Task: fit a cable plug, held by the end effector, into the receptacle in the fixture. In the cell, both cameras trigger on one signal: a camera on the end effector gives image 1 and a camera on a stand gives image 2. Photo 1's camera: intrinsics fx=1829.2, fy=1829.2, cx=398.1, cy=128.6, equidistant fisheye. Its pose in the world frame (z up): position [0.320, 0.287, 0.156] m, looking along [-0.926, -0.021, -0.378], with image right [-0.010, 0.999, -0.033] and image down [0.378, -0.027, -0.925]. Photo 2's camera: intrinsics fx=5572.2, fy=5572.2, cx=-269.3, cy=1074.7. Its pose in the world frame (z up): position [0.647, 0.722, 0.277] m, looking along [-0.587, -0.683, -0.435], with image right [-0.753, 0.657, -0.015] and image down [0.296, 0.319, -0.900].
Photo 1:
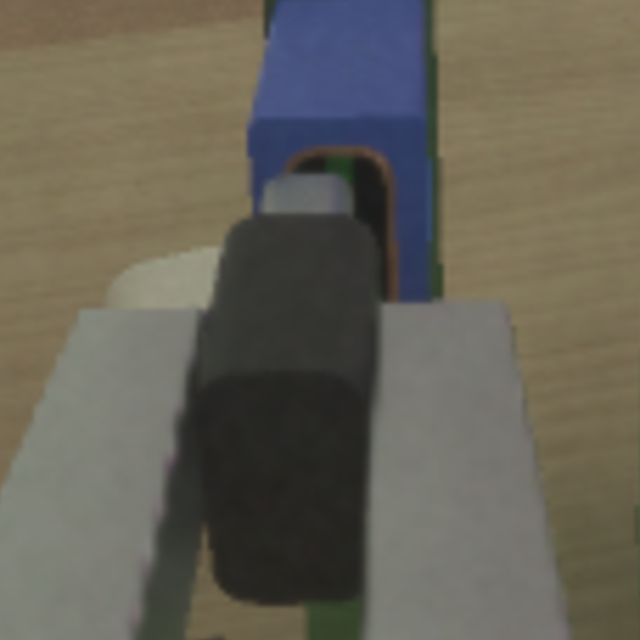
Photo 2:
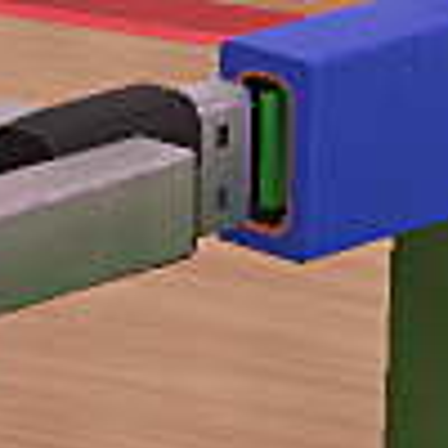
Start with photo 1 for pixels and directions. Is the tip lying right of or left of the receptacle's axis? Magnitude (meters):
0.0023 m left
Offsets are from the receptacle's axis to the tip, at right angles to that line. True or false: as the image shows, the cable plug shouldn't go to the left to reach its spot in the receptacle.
True
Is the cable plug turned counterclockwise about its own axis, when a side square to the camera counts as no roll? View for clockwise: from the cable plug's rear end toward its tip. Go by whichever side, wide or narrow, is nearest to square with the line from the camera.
Yes
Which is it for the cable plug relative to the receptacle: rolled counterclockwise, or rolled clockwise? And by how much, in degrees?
0 deg
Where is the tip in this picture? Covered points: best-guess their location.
[312, 266]
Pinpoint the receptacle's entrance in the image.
[341, 250]
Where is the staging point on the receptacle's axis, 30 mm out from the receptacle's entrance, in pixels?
[325, 435]
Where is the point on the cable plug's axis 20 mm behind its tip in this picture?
[298, 386]
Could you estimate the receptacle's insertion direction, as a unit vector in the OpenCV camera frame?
[0.01, -0.38, 0.93]
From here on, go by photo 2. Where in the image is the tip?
[229, 152]
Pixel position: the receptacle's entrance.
[263, 152]
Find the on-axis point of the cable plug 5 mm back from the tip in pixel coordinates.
[199, 160]
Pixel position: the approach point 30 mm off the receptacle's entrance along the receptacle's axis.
[81, 203]
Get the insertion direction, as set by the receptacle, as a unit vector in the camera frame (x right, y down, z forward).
[0.75, -0.30, 0.59]
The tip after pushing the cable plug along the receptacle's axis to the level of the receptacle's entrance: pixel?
[249, 146]
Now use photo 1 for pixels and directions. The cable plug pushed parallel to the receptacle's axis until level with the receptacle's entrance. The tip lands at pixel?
[314, 249]
